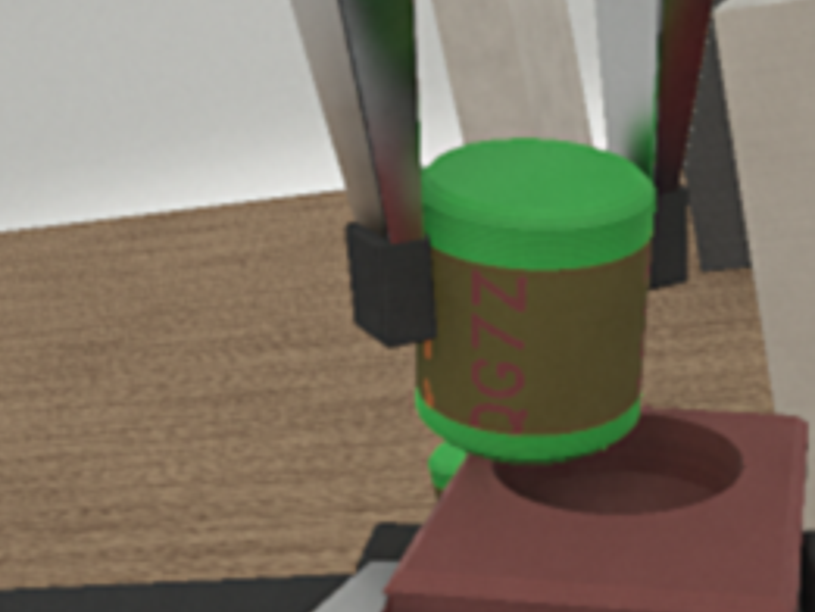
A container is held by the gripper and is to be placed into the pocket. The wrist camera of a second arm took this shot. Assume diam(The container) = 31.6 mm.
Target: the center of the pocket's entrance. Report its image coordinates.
(617, 459)
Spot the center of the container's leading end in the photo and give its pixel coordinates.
(528, 414)
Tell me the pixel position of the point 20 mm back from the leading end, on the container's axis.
(532, 285)
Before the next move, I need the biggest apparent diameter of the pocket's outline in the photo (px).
252
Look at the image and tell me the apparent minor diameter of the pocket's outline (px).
103
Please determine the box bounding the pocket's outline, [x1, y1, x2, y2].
[491, 411, 743, 515]
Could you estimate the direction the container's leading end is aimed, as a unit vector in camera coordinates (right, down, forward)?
[-0.06, 0.89, 0.46]
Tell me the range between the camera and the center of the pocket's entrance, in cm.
19.9 cm
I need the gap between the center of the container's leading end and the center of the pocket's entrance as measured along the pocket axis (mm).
2.0
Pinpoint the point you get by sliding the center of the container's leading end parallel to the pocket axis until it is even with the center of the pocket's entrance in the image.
(528, 427)
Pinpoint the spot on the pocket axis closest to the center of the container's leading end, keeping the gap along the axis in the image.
(617, 445)
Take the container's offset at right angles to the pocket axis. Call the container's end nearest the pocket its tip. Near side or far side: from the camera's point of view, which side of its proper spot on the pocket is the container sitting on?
Far side
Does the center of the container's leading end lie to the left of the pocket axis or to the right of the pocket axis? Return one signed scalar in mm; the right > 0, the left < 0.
-12.4
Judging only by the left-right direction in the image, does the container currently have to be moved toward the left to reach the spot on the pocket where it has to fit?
No
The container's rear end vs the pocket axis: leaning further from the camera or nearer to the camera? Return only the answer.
Nearer
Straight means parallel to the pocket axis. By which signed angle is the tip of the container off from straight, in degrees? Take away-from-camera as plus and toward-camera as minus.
+6°
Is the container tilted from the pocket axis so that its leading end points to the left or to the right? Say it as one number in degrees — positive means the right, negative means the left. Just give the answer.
-3
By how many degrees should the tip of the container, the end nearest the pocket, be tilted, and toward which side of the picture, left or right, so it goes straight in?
3° to the right
